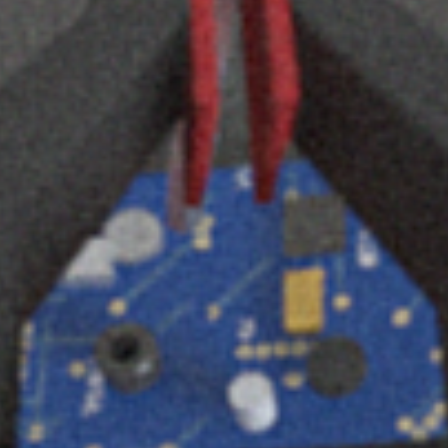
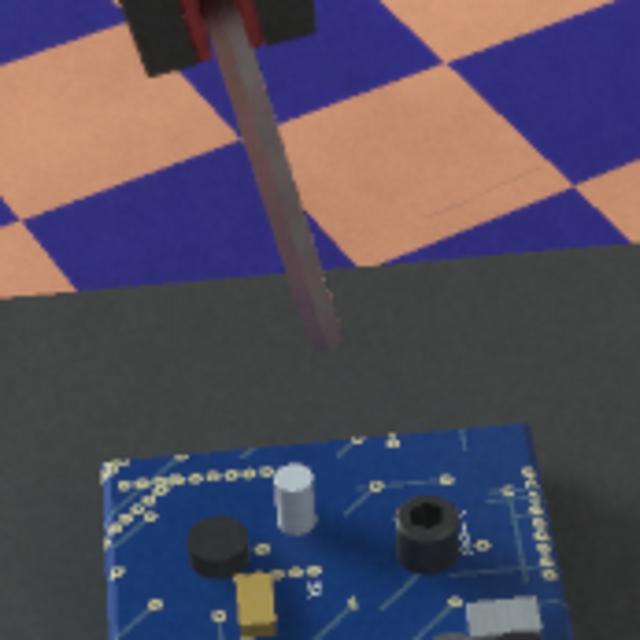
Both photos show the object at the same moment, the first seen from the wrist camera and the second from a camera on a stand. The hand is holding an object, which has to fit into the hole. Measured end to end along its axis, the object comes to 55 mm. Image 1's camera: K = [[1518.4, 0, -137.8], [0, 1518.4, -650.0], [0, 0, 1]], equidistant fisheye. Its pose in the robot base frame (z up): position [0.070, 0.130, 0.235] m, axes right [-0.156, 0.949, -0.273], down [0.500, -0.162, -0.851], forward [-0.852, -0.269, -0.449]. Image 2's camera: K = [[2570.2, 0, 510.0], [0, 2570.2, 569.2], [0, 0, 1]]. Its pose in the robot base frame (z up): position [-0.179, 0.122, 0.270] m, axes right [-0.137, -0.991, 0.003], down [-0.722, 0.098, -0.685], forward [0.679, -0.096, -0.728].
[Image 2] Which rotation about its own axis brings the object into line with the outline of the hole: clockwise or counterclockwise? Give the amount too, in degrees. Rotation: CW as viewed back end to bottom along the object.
Unclear from this view: somewhere between 15° clockwise and 19° counterclockwise. A closer look or another angle would help.

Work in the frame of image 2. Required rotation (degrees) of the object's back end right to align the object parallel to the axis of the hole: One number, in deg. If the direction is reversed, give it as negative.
10

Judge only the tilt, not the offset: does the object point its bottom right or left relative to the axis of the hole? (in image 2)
right

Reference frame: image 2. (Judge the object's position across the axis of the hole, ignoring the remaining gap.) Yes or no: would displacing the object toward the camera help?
No
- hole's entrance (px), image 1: (123, 348)
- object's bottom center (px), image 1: (183, 218)
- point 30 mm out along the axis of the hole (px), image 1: (74, 223)
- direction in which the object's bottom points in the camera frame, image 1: [0.10, 0.87, 0.49]
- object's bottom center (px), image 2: (326, 341)
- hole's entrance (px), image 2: (427, 515)
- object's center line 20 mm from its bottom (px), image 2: (275, 178)
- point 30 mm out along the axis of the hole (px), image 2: (420, 292)
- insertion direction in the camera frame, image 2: [0.00, 0.69, 0.73]
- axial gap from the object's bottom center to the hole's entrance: 26 mm
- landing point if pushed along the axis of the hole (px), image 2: (339, 536)
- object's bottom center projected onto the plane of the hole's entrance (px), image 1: (213, 329)

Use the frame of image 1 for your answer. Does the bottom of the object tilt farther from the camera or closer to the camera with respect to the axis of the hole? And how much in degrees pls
Hard to tell from this view: somewhere between 6° closer and 29° farther. I'd look again from closer, or from another side.
